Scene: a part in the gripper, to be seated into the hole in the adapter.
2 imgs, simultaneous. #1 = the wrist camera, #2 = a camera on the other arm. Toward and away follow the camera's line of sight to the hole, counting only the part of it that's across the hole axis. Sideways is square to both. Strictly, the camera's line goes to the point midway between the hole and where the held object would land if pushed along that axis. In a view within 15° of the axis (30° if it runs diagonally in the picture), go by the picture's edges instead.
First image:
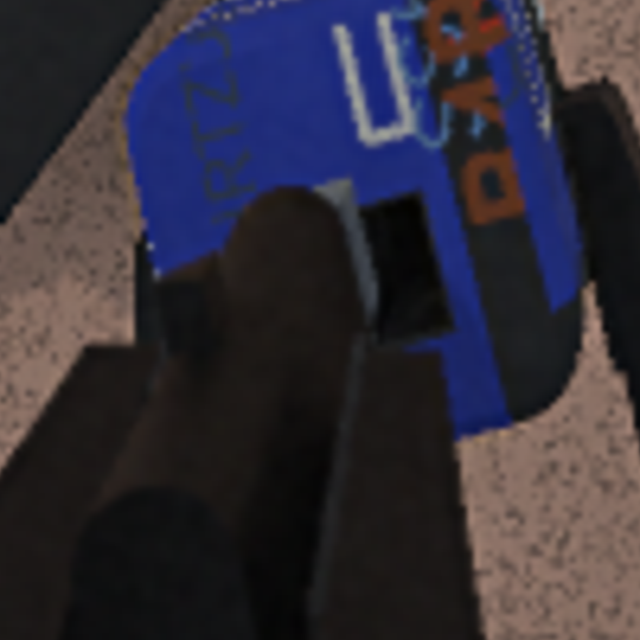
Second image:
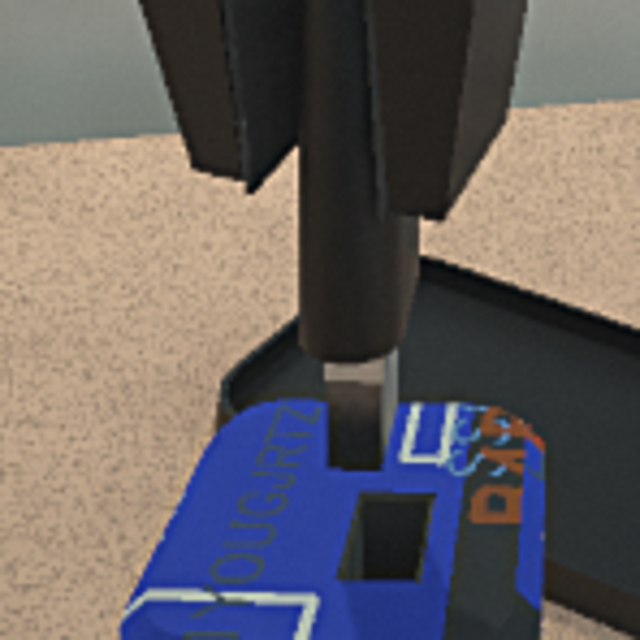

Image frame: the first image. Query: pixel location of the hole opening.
(398, 271)
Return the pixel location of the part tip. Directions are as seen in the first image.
(335, 241)
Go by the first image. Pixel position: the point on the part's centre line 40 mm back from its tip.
(203, 619)
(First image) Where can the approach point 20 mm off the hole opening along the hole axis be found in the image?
(351, 405)
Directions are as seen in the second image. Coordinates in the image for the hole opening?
(388, 534)
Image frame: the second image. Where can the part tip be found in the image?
(363, 438)
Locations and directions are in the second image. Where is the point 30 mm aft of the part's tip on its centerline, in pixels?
(362, 73)
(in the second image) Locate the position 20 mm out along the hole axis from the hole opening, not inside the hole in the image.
(387, 283)
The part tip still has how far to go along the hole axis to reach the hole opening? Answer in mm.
4.8 mm
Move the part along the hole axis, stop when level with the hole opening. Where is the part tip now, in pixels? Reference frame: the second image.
(363, 494)
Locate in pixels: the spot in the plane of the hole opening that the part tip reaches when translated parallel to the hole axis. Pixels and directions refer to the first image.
(347, 215)
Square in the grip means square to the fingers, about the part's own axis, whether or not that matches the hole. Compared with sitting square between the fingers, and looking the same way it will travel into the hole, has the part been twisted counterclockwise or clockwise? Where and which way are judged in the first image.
counterclockwise
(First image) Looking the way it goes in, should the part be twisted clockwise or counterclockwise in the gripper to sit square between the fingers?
It should be twisted clockwise in the gripper.
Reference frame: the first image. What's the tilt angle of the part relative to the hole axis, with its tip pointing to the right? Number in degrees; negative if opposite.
-2.3
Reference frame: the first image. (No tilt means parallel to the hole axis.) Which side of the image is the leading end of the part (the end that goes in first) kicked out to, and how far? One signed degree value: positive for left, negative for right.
2.3°
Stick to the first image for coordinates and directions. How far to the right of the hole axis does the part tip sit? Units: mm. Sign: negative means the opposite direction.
-4.8
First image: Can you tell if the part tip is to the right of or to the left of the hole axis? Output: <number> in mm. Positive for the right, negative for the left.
-4.8
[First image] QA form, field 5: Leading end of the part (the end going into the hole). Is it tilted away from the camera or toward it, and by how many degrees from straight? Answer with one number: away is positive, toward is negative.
-1.8°
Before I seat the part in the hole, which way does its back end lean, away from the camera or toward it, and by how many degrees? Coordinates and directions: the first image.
Away from the camera, by 1.8 degrees.
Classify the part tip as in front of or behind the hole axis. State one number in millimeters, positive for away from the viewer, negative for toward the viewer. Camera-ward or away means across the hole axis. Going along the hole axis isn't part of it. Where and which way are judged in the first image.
-1.8
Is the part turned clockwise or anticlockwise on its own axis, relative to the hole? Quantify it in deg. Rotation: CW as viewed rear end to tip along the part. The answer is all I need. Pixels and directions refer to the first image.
clockwise, 0.3°
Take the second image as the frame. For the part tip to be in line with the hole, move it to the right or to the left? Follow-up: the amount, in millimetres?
right, 1.9 mm
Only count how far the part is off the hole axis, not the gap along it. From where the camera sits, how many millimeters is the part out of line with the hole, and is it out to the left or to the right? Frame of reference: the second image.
1.9 mm, to the left
